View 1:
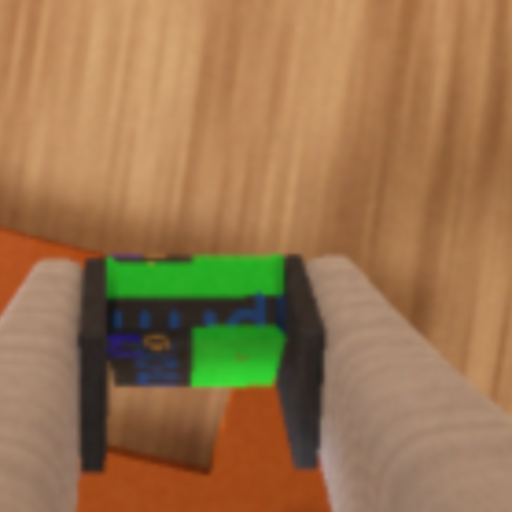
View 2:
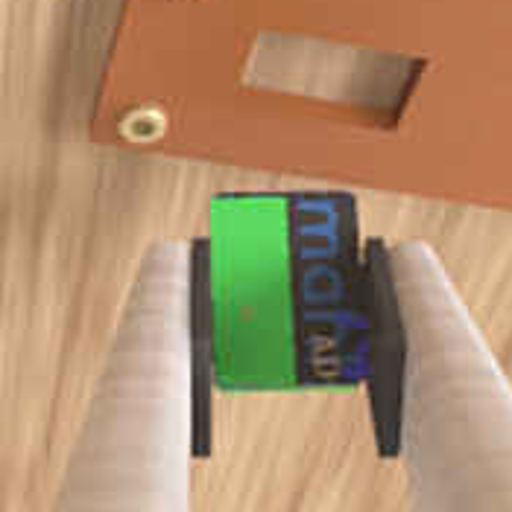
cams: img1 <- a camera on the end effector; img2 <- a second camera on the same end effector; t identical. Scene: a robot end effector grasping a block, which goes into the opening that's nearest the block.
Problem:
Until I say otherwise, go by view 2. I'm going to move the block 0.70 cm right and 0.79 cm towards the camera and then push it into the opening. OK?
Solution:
No. Swing the block's rear end 2° right and 26° towards the camera, pivoting on its leading end. Turn it 14° clockwise, as seen from its rear end. Then make that move, and guide it straight in.
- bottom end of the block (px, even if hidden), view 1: [193, 351]
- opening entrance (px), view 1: [136, 408]
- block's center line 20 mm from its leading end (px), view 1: [195, 295]
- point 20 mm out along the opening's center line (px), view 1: [133, 455]
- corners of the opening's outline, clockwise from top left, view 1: [62, 337], [237, 378], [210, 476], [36, 434]
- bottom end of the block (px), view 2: [280, 198]
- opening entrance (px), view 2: [329, 82]
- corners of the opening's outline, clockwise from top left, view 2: [259, 28], [429, 59], [394, 132], [232, 104]
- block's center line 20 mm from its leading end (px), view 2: [290, 385]
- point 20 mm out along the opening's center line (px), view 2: [347, 217]
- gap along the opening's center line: 0.99 cm
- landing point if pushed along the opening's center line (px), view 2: [275, 135]
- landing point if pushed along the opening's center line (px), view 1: [190, 335]

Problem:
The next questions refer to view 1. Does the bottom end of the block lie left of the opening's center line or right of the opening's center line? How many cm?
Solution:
right, 0.60 cm
